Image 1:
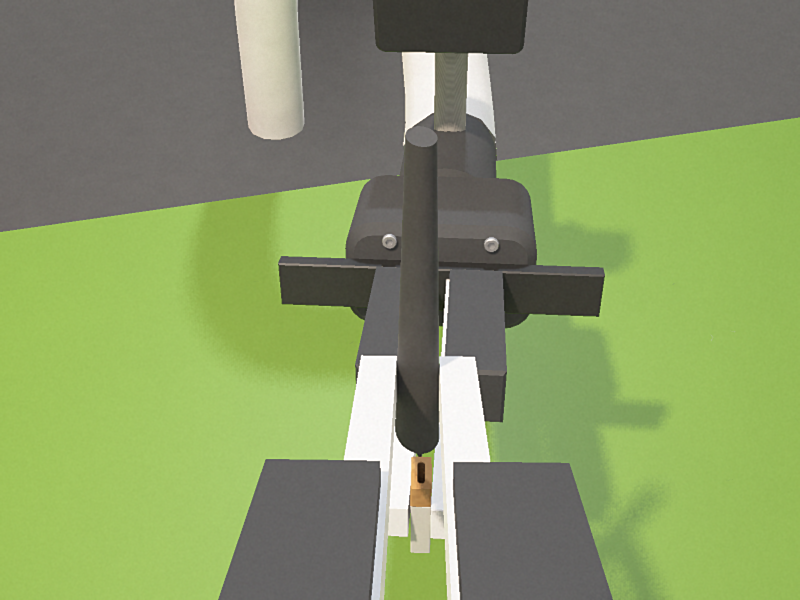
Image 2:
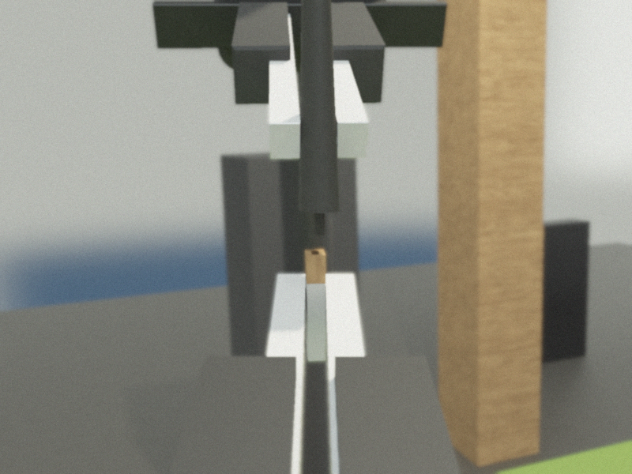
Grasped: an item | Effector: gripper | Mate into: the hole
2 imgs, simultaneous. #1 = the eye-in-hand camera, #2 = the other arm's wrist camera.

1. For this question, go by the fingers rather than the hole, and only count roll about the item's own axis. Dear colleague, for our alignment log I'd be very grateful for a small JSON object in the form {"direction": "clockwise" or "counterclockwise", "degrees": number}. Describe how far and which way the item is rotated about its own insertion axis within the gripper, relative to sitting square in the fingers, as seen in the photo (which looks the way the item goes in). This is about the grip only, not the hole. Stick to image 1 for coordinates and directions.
{"direction": "counterclockwise", "degrees": 20}

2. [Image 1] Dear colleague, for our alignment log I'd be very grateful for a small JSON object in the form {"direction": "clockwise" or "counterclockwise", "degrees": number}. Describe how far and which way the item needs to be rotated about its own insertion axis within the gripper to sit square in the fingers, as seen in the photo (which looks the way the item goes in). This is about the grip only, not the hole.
{"direction": "clockwise", "degrees": 20}

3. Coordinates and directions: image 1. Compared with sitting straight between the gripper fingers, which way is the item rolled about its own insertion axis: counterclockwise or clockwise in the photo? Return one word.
counterclockwise

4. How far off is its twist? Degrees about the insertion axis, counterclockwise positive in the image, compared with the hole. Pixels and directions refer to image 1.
+20

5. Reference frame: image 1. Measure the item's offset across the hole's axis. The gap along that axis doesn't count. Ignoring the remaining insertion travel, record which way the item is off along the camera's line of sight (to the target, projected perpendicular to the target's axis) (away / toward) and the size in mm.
Away, 2.8 mm

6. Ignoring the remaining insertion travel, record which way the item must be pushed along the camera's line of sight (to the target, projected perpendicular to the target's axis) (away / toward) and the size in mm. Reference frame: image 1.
Toward, 2.8 mm

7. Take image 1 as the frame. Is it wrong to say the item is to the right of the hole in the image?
Yes
